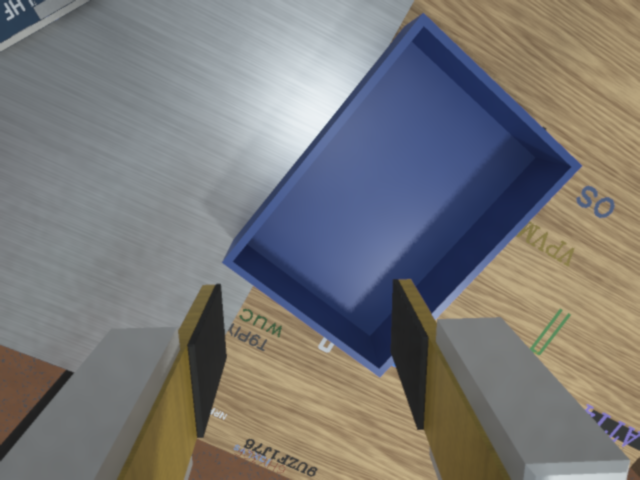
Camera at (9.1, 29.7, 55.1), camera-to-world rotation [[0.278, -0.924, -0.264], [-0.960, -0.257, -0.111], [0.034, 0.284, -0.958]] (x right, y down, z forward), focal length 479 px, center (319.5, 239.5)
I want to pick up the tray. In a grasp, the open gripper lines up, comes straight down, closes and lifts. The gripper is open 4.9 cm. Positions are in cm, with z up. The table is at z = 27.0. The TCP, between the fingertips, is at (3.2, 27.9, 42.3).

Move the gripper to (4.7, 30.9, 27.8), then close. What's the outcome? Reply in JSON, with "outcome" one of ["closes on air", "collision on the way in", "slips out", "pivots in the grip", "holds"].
{"outcome": "collision on the way in"}

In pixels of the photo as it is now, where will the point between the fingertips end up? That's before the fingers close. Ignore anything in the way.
(262, 170)

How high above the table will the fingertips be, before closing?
0.8 cm

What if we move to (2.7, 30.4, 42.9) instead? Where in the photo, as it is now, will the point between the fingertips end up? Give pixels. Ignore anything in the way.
(219, 322)
